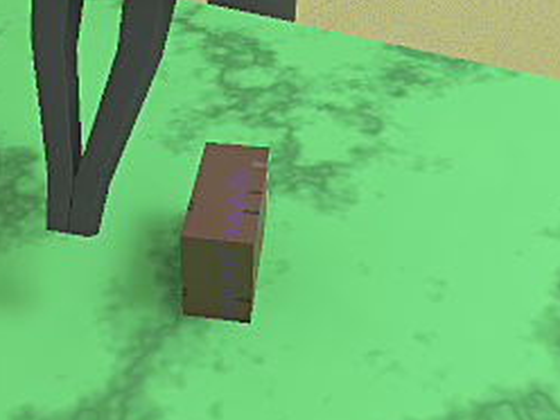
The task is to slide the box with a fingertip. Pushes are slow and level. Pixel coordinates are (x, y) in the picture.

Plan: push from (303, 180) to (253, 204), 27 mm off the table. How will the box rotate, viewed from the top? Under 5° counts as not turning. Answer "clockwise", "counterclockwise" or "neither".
counterclockwise
